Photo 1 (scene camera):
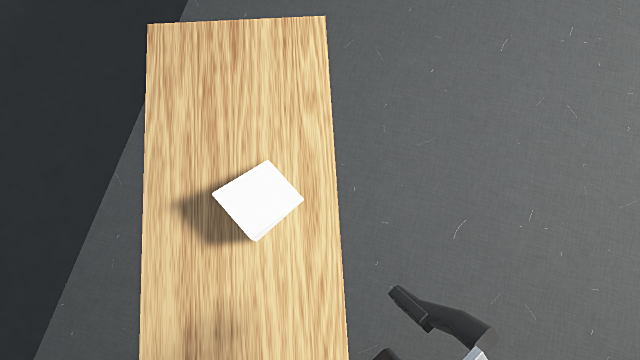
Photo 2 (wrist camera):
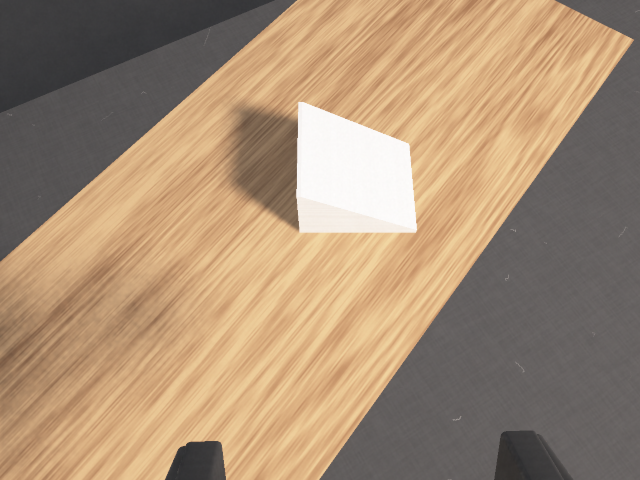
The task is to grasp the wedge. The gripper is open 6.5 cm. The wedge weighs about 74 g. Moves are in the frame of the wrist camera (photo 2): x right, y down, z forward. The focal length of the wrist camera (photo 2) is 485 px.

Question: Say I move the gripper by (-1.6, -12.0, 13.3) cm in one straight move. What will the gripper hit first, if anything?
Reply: Nothing

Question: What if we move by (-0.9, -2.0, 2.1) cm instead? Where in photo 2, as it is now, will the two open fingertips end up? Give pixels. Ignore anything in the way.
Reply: (208, 363) and (437, 356)

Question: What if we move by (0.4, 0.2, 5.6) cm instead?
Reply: (268, 401) and (451, 395)

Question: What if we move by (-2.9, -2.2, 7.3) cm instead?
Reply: (187, 324) and (353, 319)

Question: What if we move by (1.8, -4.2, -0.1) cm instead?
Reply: (300, 291) and (573, 283)
